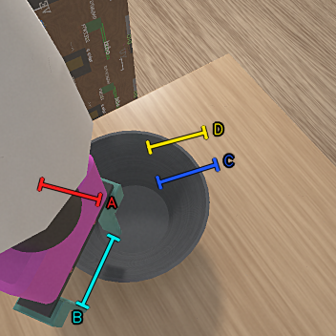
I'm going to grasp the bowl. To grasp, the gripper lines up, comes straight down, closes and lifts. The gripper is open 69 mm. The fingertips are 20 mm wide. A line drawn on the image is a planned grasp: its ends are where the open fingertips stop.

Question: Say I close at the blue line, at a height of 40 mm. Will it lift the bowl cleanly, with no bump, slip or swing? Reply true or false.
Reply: false
